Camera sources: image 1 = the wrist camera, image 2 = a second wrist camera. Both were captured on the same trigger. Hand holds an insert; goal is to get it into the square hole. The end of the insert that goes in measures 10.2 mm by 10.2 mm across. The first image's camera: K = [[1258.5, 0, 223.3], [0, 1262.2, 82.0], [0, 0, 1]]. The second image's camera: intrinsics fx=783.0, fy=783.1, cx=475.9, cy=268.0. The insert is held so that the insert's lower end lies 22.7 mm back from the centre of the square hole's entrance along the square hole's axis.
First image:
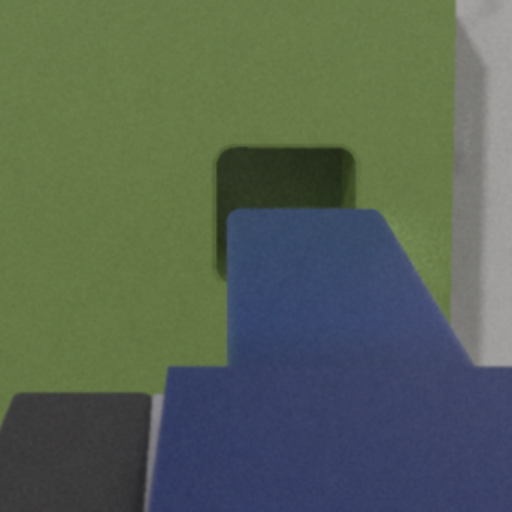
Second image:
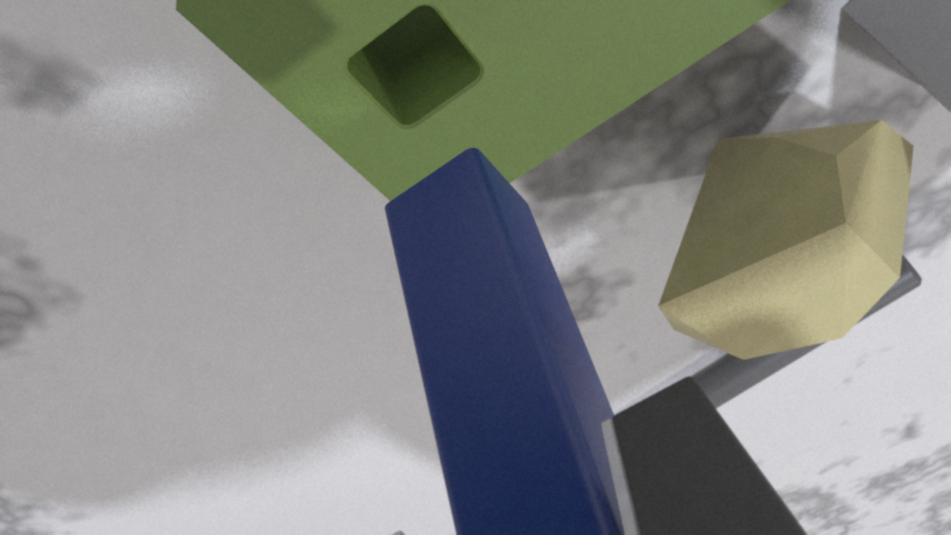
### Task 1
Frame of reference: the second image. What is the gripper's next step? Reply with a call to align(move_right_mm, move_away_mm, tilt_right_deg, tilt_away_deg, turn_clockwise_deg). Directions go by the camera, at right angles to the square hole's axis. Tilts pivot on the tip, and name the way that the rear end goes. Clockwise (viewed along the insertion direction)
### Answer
align(0.0, -0.2, 0, 0, 0)
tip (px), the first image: (305, 285)
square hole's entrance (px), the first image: (286, 217)
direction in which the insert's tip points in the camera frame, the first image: [0.00, -0.10, 1.00]
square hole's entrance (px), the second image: (415, 70)
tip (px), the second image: (458, 206)
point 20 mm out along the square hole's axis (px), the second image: (452, 185)
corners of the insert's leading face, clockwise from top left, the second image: (380, 205), (473, 142), (531, 206), (444, 261)
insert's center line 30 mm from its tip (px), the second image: (551, 503)
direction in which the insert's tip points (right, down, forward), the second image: [-0.22, -0.71, 0.67]
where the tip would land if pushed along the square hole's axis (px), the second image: (416, 72)
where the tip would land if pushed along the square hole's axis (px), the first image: (287, 214)
